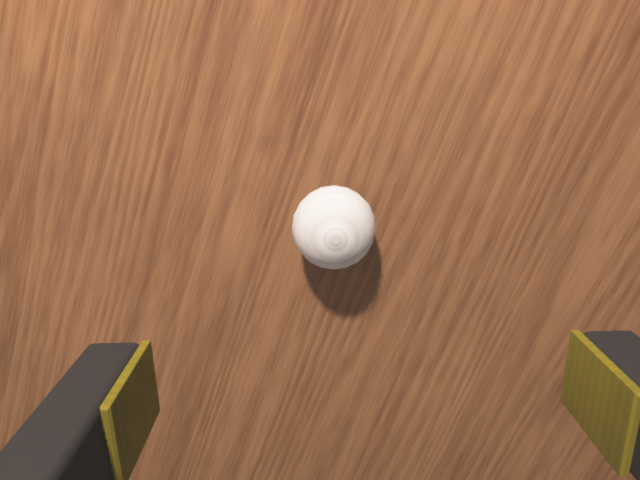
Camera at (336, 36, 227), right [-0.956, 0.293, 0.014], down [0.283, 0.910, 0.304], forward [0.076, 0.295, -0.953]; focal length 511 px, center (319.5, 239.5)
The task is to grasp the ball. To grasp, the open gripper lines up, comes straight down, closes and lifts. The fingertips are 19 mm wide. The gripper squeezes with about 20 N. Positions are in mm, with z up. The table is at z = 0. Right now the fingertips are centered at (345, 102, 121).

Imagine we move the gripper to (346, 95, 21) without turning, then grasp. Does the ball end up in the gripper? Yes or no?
Yes

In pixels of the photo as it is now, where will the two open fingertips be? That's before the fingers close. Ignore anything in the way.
(217, 227) and (447, 221)

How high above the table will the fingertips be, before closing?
21 mm

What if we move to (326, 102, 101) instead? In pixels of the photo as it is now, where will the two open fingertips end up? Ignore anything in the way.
(244, 315) and (599, 306)

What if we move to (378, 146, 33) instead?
(182, 365) and (407, 360)
